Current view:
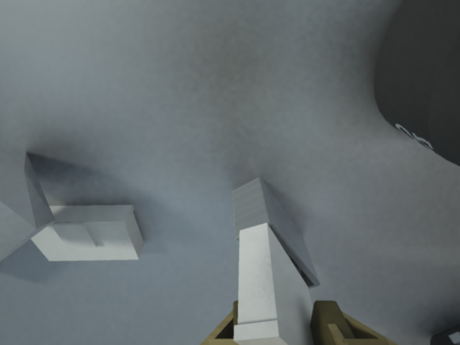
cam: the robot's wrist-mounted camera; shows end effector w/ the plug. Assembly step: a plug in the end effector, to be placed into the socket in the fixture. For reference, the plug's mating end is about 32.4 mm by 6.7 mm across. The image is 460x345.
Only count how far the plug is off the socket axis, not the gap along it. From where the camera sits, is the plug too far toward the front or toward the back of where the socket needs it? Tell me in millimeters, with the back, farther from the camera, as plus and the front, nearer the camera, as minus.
-6 mm
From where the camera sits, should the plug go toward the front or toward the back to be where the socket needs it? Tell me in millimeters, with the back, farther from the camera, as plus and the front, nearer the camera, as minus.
+6 mm
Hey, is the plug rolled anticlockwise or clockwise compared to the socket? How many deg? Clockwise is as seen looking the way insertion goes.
5° clockwise
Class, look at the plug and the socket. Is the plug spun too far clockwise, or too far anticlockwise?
clockwise
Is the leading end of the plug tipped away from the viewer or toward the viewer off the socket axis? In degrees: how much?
1° toward
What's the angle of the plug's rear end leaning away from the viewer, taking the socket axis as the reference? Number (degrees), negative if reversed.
1
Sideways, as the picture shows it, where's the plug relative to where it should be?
Too far left
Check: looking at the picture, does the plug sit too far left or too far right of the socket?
Too far left
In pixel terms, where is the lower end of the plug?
(278, 261)
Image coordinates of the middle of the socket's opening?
(282, 264)
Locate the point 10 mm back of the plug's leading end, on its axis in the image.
(283, 302)
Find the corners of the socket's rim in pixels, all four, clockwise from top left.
(242, 239), (267, 229), (314, 285), (294, 291)
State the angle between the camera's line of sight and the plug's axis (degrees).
60
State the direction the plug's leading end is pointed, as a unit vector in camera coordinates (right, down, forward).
[0.06, -0.61, 0.79]
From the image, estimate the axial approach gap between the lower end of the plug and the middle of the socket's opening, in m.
0.002
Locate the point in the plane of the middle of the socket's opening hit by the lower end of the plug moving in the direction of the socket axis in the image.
(276, 254)
